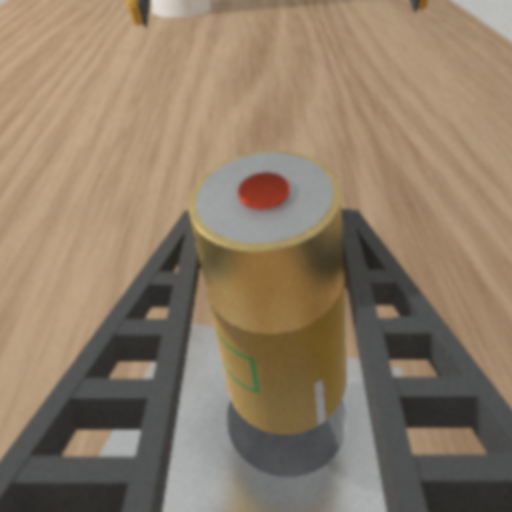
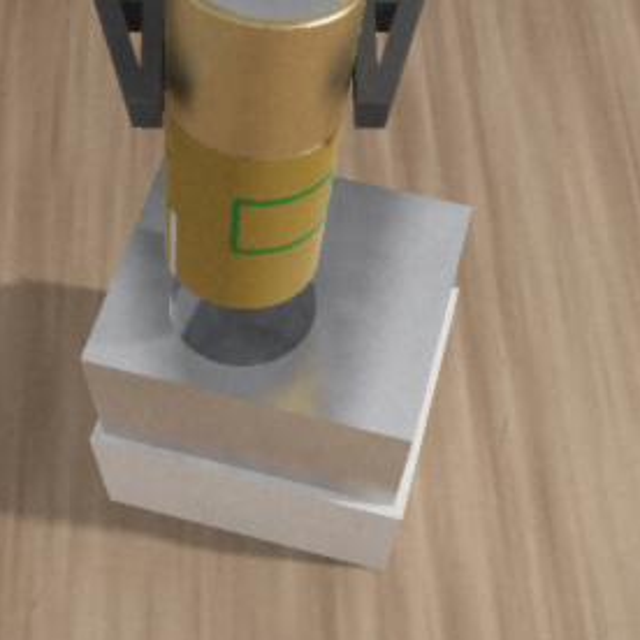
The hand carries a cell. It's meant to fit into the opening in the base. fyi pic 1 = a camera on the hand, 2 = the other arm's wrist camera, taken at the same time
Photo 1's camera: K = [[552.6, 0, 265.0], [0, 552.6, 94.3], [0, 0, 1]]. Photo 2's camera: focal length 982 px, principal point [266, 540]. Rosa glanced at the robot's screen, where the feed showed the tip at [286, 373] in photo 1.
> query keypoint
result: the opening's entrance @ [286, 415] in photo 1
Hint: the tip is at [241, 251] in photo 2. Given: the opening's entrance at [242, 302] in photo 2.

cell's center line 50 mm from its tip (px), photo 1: [264, 193]
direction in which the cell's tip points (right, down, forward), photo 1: [0.10, 0.87, 0.49]
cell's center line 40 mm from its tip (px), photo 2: [261, 33]
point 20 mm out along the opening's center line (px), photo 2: [240, 229]
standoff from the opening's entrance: 13.8 mm
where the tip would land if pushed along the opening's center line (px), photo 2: [243, 300]
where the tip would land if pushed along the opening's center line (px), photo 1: [286, 417]

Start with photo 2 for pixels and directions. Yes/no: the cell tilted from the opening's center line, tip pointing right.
no

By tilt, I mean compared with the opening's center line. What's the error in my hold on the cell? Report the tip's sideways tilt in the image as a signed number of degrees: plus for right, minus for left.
-5°

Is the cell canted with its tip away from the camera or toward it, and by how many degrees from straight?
Tip toward the camera, 6°

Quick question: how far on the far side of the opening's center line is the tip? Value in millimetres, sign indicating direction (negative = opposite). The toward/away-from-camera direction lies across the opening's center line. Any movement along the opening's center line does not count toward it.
0.5
